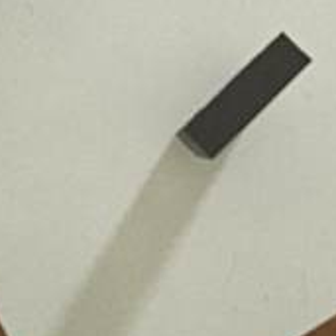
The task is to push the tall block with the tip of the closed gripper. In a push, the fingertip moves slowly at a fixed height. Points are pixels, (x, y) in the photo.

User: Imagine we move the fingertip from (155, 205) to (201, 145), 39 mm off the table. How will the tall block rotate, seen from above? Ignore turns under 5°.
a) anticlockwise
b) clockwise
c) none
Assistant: c
